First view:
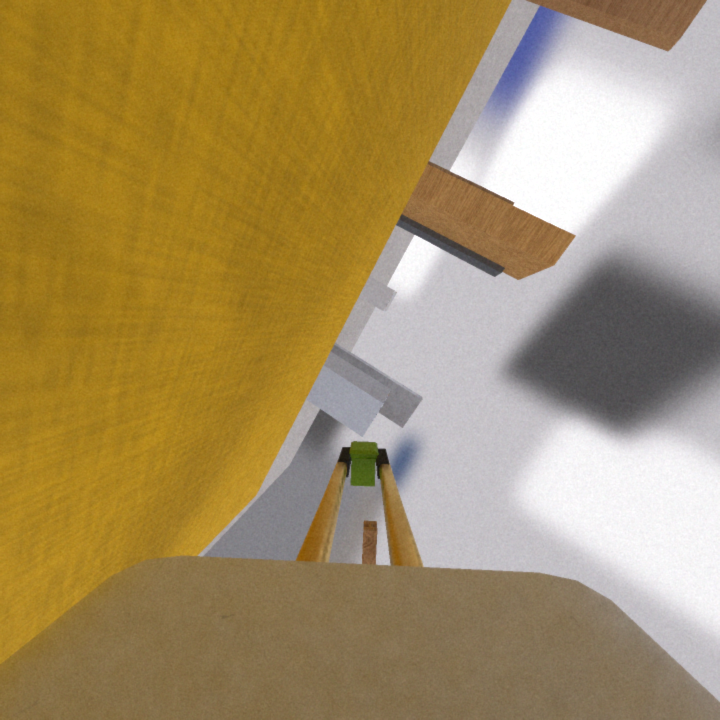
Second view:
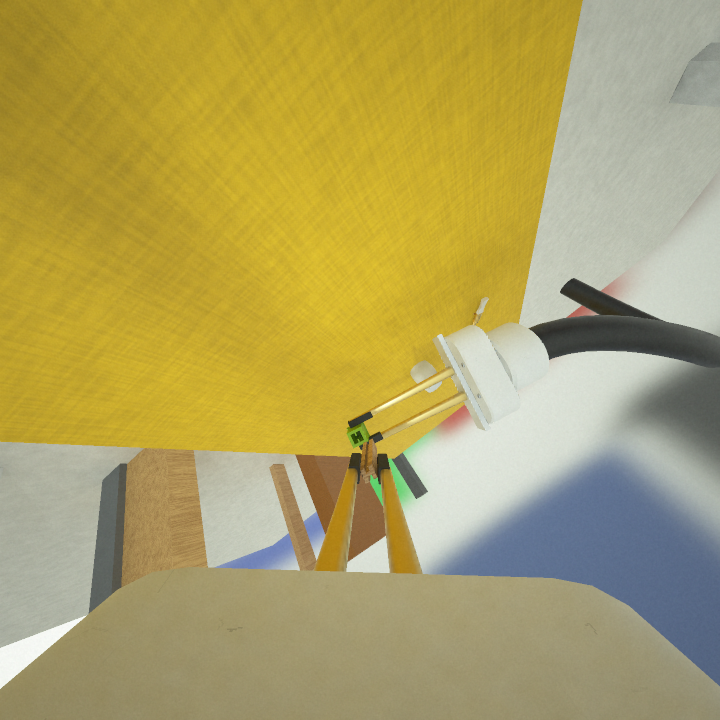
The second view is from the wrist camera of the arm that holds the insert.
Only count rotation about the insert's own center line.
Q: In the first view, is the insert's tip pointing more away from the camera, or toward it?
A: Toward
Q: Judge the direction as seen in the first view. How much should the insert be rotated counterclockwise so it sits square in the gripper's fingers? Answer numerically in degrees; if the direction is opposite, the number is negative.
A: 27
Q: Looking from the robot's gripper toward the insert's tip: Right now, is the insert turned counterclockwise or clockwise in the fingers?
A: Counterclockwise
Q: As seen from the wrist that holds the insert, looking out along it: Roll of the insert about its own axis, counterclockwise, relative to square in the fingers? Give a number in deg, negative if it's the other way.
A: 27
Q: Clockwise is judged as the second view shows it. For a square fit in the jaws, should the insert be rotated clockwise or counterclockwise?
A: Clockwise
